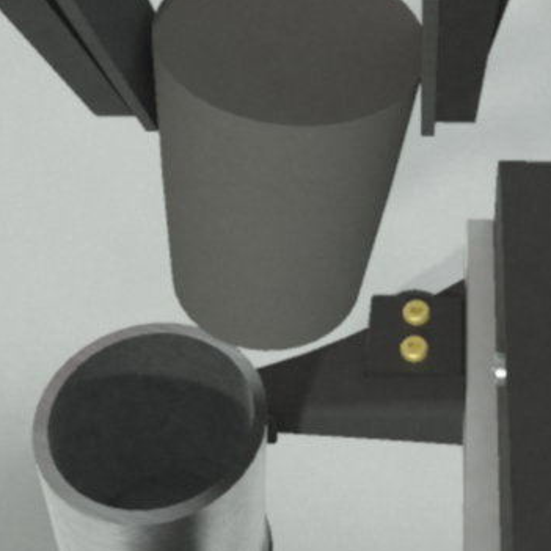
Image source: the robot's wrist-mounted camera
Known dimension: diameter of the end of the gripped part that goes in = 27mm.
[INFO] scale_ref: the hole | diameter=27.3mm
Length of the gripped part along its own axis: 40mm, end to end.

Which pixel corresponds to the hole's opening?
(152, 415)

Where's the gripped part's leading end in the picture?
(268, 271)

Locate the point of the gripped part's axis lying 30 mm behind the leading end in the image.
(285, 100)

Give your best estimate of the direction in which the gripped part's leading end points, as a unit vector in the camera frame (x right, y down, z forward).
[-0.15, 0.73, 0.67]

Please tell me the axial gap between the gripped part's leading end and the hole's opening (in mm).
20 mm

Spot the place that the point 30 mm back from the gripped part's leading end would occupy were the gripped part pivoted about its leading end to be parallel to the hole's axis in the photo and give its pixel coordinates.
(272, 96)

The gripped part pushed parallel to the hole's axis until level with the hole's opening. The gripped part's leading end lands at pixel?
(266, 363)

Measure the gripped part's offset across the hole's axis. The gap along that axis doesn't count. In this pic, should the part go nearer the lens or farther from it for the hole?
Nearer

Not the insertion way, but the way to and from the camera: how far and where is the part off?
7 mm too far from the camera

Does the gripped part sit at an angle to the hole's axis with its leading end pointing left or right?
Left

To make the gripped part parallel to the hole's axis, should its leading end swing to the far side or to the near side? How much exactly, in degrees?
Near side, 1°
